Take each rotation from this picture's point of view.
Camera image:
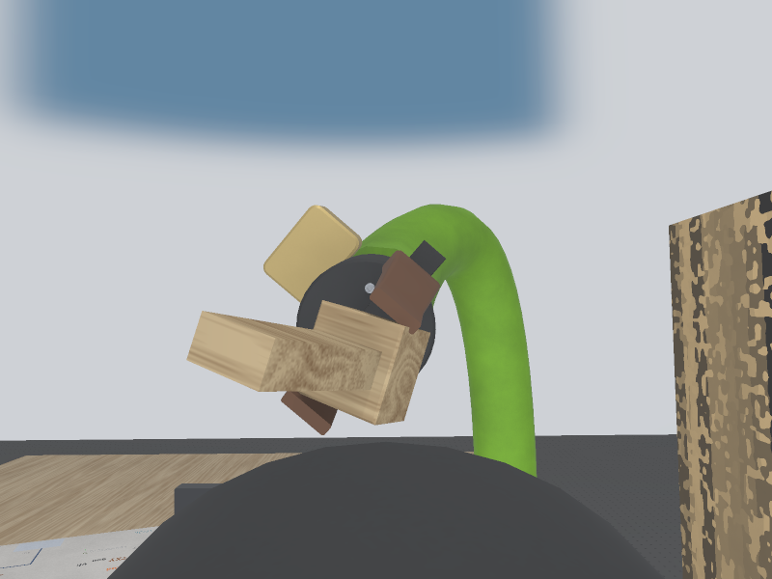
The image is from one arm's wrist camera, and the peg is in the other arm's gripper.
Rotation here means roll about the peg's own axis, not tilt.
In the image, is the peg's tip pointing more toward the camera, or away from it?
Toward

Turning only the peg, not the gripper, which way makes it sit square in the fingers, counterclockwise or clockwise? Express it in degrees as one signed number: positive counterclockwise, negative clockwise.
-25
